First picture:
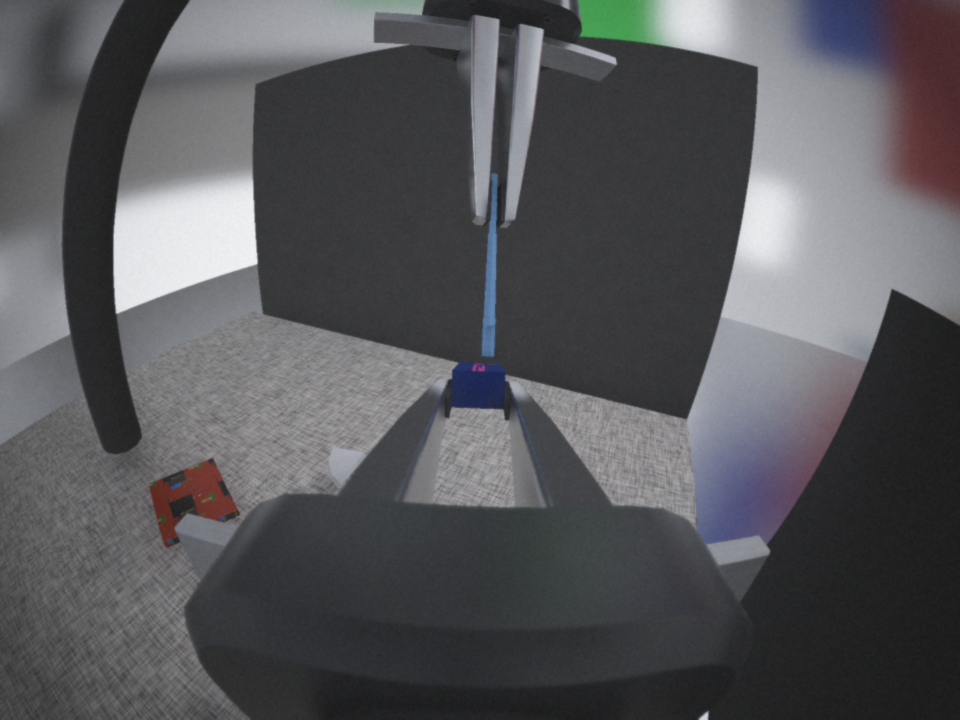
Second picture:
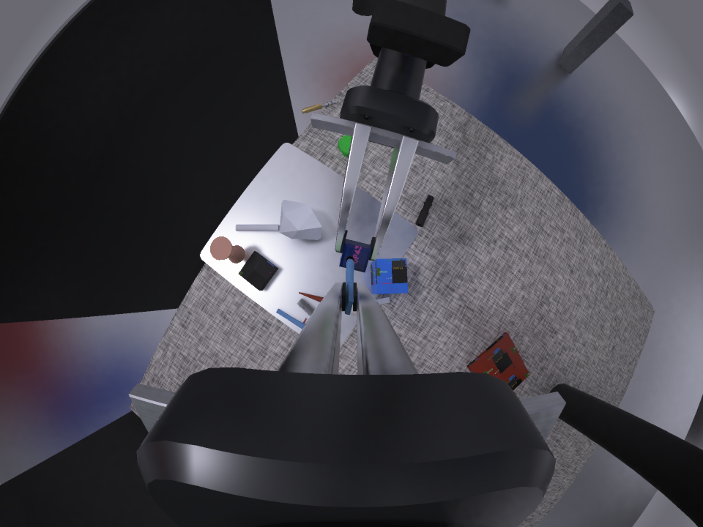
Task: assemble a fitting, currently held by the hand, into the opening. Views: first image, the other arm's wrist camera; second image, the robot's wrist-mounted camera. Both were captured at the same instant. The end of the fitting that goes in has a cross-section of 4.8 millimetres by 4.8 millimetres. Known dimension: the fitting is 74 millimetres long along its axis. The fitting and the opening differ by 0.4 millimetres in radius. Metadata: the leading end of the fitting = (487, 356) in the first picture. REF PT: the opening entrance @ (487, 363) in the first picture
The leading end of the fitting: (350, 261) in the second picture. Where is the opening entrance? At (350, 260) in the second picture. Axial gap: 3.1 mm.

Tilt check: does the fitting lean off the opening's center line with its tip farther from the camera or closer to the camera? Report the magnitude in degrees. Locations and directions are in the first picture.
0°
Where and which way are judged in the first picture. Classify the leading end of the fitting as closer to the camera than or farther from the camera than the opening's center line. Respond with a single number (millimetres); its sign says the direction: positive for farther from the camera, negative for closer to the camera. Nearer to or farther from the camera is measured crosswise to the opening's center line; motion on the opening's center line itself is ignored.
0.2
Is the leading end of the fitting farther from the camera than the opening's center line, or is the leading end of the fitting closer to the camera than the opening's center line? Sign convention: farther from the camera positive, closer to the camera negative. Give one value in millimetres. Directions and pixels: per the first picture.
0.2
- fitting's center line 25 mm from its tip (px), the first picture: (490, 292)
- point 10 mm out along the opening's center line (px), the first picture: (488, 338)
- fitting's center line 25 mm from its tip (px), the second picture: (349, 273)
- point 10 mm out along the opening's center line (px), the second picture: (350, 264)
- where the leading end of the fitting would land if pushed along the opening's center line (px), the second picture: (350, 260)
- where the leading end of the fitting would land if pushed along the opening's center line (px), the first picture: (487, 363)
